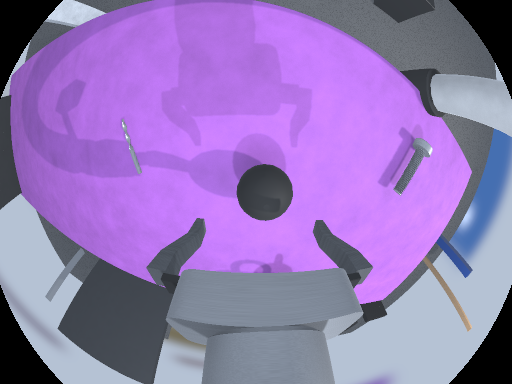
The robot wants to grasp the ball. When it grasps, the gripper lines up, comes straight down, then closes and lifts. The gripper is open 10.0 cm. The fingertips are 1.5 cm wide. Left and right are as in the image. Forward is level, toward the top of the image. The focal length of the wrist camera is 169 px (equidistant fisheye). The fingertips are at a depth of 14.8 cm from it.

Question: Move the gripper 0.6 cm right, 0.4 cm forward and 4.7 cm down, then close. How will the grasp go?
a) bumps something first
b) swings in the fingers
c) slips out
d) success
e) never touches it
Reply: d

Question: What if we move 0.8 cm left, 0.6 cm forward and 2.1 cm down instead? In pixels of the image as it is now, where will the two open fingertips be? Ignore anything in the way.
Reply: (202, 206) and (301, 208)

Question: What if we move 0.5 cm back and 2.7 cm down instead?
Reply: (212, 213) and (306, 214)

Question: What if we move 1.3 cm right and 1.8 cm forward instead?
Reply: (216, 208) and (331, 209)

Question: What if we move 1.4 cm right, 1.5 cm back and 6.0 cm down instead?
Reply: (229, 205) and (308, 206)
